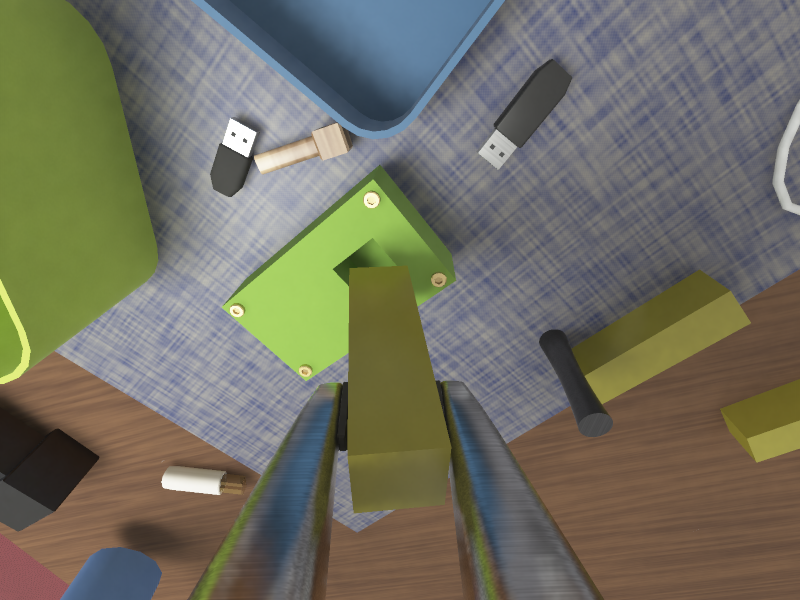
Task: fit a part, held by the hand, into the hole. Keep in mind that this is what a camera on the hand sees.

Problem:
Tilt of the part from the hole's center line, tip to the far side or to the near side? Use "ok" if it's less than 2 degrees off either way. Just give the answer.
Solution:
Near side
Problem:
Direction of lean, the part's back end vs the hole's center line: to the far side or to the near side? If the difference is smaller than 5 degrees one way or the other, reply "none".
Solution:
none
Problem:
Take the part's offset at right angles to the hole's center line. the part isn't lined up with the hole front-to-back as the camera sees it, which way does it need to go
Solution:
forward, toward the camera
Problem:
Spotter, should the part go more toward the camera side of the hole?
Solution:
Yes
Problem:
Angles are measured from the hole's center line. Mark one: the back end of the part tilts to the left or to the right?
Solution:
right
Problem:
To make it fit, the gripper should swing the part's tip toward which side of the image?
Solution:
Right
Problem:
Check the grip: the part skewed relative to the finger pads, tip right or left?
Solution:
Left
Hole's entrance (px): [369, 273]
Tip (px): [379, 291]
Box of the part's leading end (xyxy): [349, 265, 407, 315]
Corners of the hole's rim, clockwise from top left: [332, 269], [372, 237], [407, 277], [367, 305]
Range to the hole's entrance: 17.6 cm
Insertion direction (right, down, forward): [0.04, -0.48, 0.87]
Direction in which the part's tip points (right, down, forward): [-0.10, -0.55, 0.83]
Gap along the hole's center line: 13 mm
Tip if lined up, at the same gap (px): [366, 287]
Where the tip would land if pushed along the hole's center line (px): [381, 277]
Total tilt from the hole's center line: 9.2 degrees
